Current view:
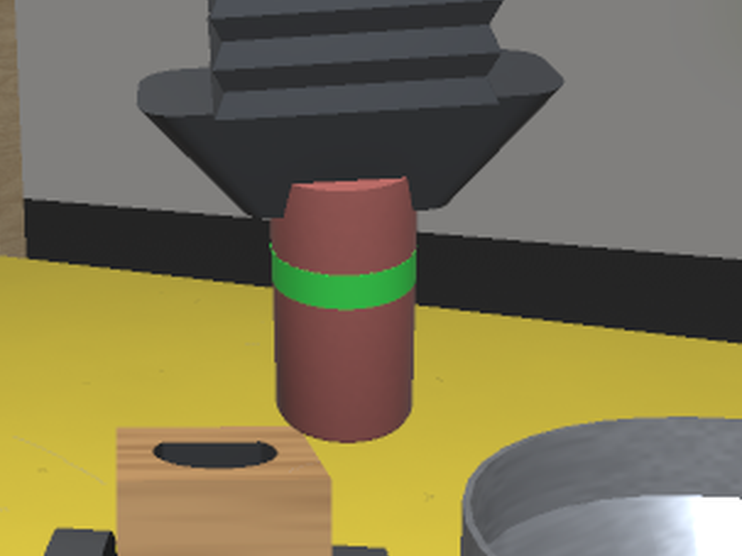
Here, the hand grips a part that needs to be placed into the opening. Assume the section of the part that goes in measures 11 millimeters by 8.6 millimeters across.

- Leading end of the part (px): [343, 406]
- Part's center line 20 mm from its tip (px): [342, 180]
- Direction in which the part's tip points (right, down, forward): [0.08, 0.91, 0.40]
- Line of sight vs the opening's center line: 75°
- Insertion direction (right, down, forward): [0.01, 1.00, 0.07]
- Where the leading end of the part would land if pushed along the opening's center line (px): [343, 477]
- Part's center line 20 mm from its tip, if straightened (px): [344, 161]
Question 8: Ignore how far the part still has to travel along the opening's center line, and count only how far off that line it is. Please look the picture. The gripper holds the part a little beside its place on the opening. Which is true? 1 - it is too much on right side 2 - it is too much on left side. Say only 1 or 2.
1
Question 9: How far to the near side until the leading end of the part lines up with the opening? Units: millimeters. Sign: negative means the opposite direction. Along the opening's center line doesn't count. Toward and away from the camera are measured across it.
-7.0
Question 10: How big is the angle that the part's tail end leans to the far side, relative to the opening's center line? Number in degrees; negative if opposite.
-20
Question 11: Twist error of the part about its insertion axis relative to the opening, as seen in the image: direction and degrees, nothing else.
clockwise 4°
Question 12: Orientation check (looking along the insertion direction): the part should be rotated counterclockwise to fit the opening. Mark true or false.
True
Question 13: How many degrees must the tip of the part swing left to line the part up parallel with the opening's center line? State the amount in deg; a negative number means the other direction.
1
